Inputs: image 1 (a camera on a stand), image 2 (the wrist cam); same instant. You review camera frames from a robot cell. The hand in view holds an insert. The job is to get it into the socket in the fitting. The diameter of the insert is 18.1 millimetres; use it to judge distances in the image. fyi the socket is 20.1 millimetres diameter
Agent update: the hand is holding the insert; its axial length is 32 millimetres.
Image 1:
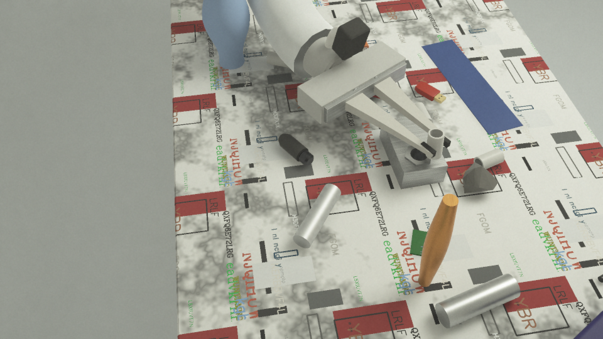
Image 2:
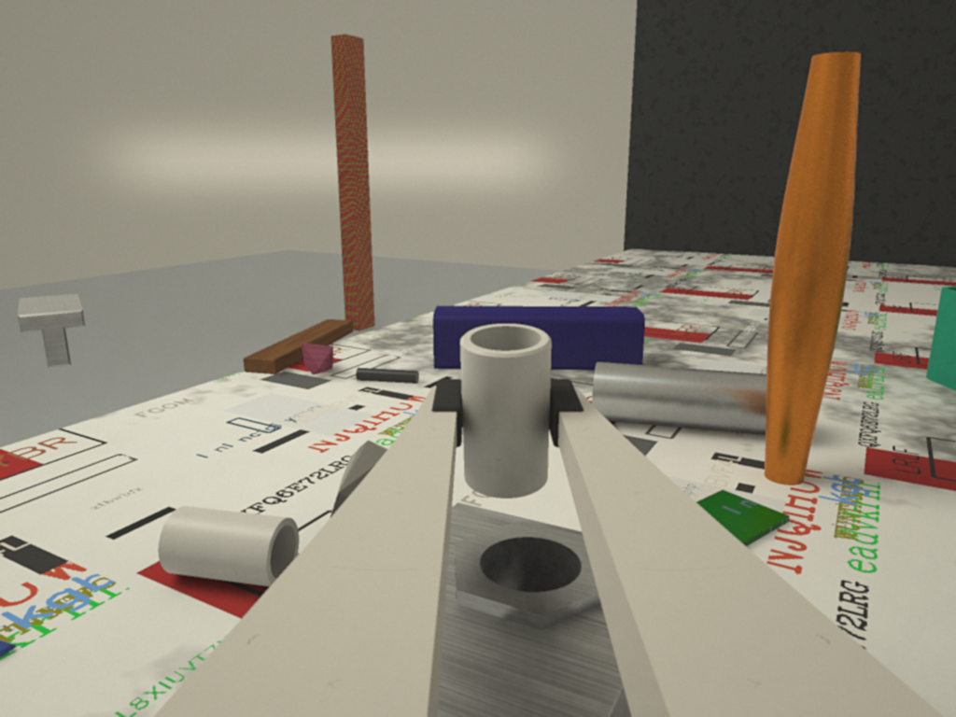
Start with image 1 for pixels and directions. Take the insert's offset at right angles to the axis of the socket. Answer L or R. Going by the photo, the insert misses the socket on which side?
R
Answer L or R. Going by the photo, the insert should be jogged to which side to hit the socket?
L
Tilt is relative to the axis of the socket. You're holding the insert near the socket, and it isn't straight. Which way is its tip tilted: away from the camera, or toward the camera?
toward
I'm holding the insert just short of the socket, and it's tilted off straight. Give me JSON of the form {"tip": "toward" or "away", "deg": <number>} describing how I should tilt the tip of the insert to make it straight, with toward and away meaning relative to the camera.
{"tip": "away", "deg": 5}
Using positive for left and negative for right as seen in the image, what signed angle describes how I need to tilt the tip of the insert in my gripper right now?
5°
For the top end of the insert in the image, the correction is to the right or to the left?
right
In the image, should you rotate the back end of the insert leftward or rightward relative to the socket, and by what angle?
Rightward, 5°
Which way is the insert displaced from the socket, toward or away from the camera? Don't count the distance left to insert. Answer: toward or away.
toward
